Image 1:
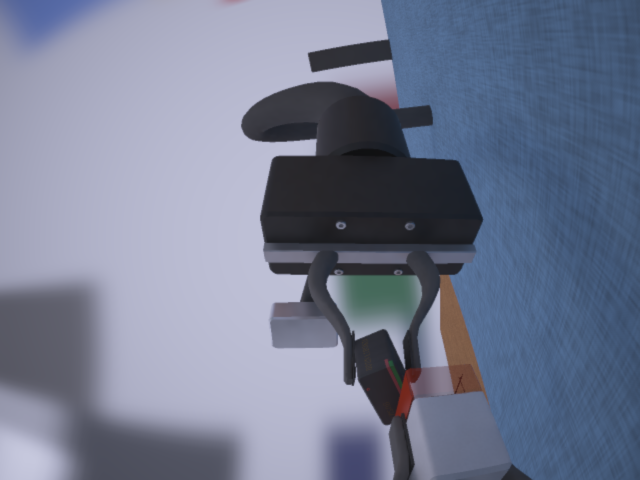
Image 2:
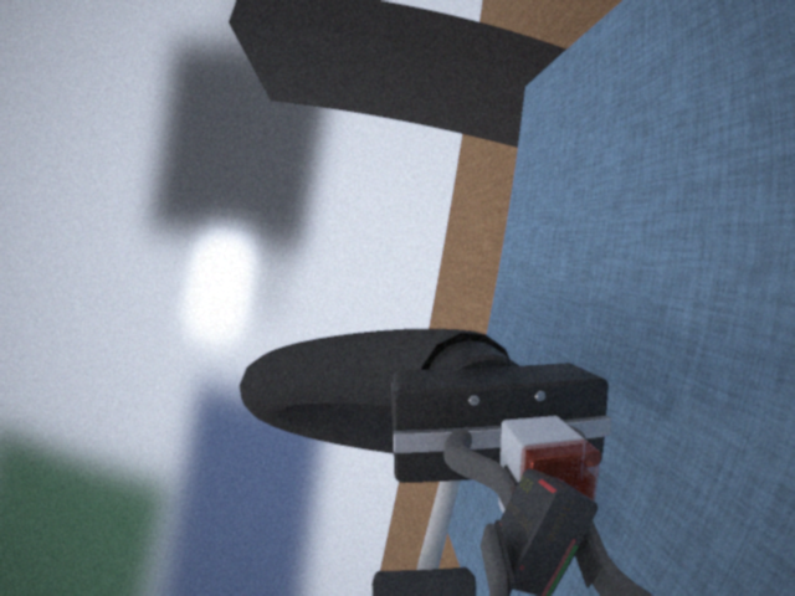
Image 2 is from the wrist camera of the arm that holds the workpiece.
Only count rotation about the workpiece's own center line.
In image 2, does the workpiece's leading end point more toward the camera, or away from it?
Away

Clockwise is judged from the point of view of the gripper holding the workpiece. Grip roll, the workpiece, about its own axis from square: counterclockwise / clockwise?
Clockwise

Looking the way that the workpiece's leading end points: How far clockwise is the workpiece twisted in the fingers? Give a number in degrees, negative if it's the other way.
26

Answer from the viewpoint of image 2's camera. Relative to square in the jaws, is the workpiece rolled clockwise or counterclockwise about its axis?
Clockwise

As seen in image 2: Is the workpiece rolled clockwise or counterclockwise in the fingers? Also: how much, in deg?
26° clockwise

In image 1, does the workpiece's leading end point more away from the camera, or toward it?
Toward
